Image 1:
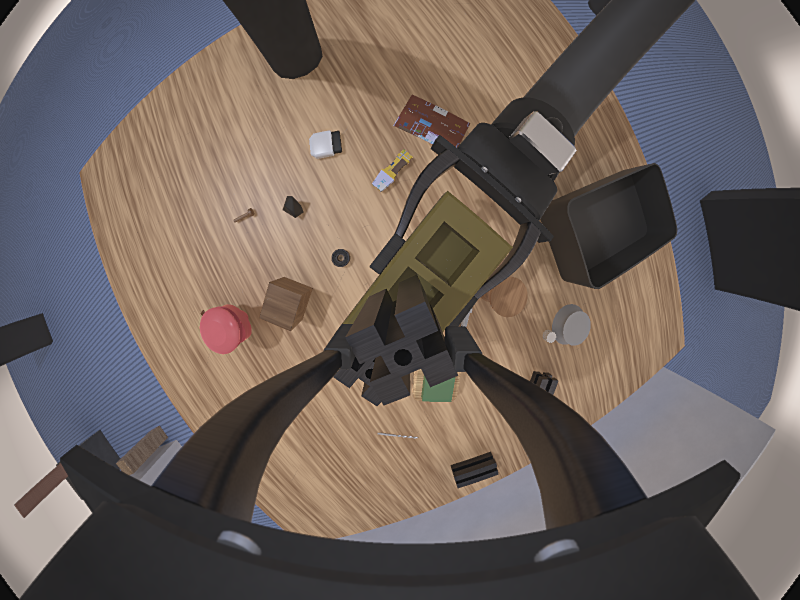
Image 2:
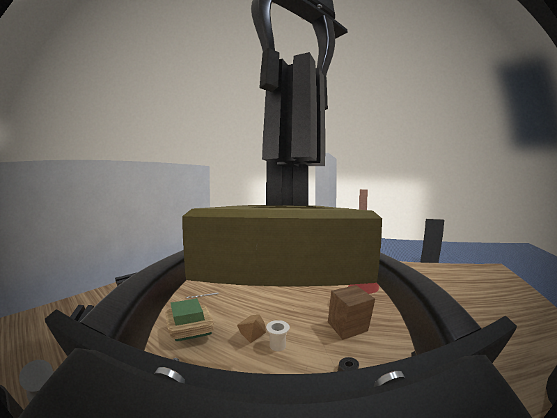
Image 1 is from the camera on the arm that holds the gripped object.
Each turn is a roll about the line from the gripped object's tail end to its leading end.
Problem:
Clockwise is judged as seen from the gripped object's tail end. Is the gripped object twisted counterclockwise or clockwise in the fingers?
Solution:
Counterclockwise
